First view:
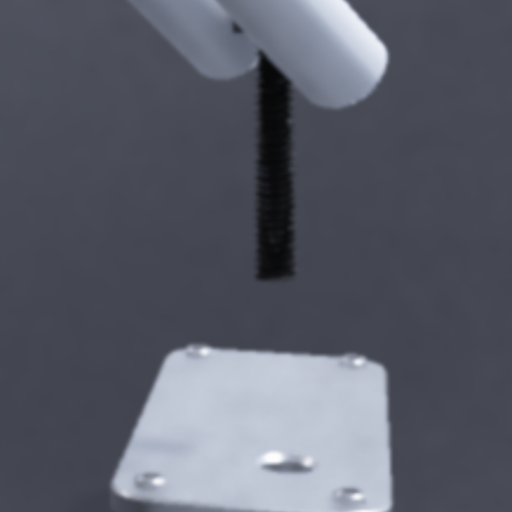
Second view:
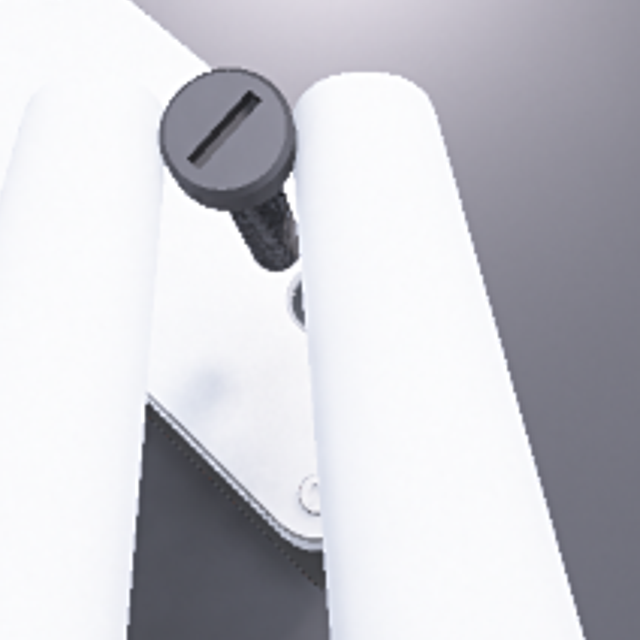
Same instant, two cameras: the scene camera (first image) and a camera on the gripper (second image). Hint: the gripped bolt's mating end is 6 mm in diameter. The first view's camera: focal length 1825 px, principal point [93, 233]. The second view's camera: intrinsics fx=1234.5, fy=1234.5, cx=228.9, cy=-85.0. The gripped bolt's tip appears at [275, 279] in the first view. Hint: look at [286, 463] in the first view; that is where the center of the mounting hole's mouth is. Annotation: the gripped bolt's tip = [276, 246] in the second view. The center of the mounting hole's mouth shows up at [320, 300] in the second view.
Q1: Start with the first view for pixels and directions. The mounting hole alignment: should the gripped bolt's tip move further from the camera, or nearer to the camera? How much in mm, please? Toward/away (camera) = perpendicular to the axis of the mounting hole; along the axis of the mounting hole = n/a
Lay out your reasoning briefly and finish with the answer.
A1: Tip at [275, 279], mounting hole at [286, 463]
Gap along the axis ≈ 25.1 mm
Pushed straight in, it lands at [267, 453]
Its miss has a component of 8.5 px further from the camera
Scale that way ≈ 2.12 px/mm
Offset = 8.5 / 2.12 = 4.0 mm
Answer: nearer, 4.0 mm

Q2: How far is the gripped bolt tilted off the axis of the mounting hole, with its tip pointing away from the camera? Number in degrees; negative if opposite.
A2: -4

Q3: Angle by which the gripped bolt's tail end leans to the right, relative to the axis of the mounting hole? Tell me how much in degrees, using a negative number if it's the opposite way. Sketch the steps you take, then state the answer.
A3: Tip at [275, 279]
20 mm back along its center line: [274, 134]
If it were straight, that would be at [282, 135]
The difference has a component of 8.3 px to the left
At about 7.32 px/mm, that's 8.3 / 7.32 = 1.1 mm
Its tail end leans asin(1.1 / 20) = 3° that way, so its tip points to the right
Answer: -3
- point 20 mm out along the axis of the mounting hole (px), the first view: [293, 322]
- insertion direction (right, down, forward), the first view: [-0.03, 0.98, 0.18]
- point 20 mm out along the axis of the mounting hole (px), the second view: [321, 261]
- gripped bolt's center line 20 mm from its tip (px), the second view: [253, 193]
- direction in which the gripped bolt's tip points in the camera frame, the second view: [0.15, 0.48, 0.86]
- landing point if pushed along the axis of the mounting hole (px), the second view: [281, 296]

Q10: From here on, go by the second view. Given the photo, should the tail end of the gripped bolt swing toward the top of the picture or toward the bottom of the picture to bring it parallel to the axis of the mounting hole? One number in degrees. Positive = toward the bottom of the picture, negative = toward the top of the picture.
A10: 0
